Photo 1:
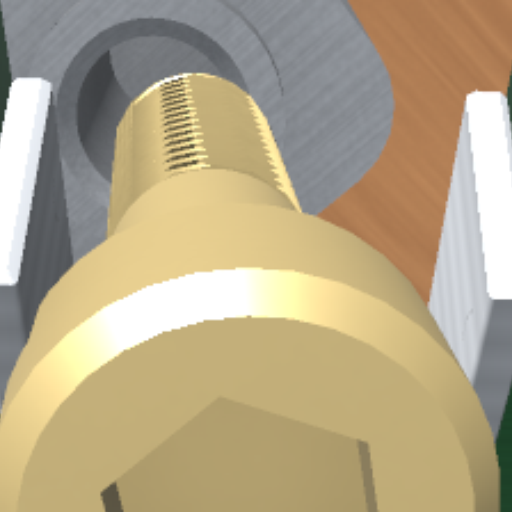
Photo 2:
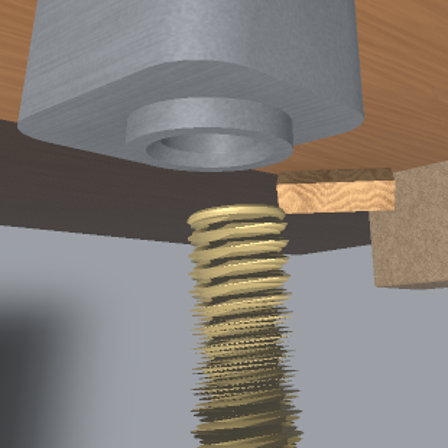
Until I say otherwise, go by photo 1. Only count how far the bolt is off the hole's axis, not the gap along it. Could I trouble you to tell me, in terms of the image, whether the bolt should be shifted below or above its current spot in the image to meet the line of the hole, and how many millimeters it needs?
Above, 0.9 mm
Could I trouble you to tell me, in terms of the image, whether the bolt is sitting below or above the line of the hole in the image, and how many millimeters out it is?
Below, 0.9 mm
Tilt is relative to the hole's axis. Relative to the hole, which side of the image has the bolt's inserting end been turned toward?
Left
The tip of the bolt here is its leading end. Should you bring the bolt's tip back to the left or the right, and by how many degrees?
The right, 3°
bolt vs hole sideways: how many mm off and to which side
4.5 mm, right
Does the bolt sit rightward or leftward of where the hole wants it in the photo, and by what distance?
Rightward, 4.5 mm
